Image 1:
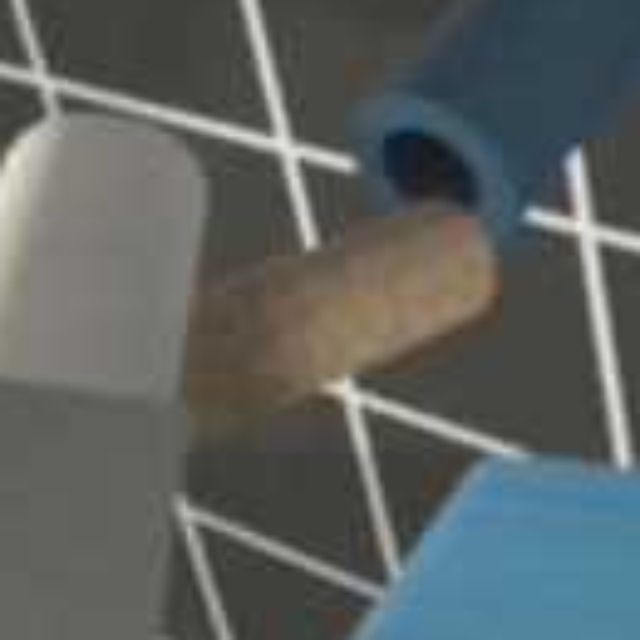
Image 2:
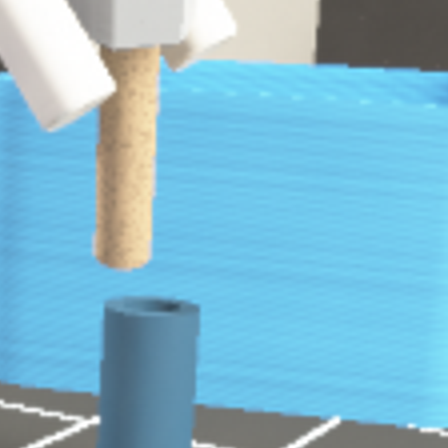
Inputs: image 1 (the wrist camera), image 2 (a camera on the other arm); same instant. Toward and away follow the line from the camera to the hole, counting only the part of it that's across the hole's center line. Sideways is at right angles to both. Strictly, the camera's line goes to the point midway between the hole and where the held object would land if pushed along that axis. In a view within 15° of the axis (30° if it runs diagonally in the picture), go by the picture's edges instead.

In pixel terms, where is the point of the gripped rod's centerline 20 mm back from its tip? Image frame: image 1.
(292, 327)
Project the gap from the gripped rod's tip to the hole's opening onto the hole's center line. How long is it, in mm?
9.3 mm
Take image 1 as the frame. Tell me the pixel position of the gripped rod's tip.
(448, 259)
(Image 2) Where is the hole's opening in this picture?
(152, 305)
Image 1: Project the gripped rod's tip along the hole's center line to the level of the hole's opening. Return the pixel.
(498, 197)
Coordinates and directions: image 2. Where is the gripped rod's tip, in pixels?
(122, 254)
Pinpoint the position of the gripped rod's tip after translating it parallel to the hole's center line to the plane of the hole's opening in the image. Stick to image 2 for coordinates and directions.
(120, 300)
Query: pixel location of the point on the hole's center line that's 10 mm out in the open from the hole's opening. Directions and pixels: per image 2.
(154, 256)
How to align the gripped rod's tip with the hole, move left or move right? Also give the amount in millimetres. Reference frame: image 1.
6.5 mm left
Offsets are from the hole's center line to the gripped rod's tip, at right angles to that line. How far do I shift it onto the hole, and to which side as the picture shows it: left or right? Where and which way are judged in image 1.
6.5 mm to the left
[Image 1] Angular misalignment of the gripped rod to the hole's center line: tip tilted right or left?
right
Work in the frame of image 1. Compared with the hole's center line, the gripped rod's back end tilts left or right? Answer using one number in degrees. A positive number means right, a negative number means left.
-20
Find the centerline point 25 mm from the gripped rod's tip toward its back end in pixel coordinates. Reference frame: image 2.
(126, 144)
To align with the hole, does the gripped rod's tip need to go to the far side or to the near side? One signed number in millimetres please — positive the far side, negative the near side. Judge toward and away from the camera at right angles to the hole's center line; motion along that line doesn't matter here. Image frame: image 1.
4.3
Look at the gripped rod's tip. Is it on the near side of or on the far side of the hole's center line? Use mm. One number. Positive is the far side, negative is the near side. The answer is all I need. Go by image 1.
-4.3
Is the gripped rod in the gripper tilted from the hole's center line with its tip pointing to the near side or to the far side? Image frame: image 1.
far side
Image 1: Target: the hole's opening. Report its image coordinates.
(429, 174)
